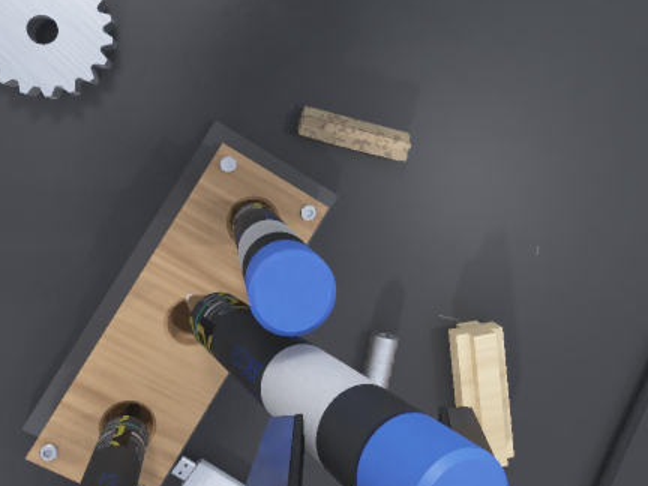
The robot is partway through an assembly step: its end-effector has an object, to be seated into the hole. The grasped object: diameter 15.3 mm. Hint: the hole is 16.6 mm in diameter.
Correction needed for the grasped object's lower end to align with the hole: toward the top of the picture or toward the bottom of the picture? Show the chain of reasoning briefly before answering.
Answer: Leading end at x=188, y=296, hole at x=191, y=323
Gap along the axis ≈ 18.0 mm
Pushed straight in, it lands at x=190, y=285
Its miss has a component of 37.9 px toward the top of the picture
Scale that way ≈ 2.83 px/mm
Offset = 37.9 / 2.83 = 13.4 mm
Answer: Down

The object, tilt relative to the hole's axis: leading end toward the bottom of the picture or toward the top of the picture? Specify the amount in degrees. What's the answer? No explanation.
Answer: Down, 1 degree

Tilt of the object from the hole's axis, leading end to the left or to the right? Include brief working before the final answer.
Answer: Leading end at x=188, y=296
50 mm back along its center line: x=232, y=331
If it were straight, that would be at x=180, y=339
The difference has a component of 52.8 px to the right
At about 4.12 px/mm, that's 52.8 / 4.12 = 12.8 mm
Its rear end leans asin(12.8 / 50) = 15° that way, so its leading end points to the left
Answer: Left

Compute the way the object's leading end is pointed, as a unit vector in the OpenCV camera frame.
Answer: [-0.47, -0.04, 0.88]

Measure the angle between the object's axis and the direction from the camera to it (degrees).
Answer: 17 degrees
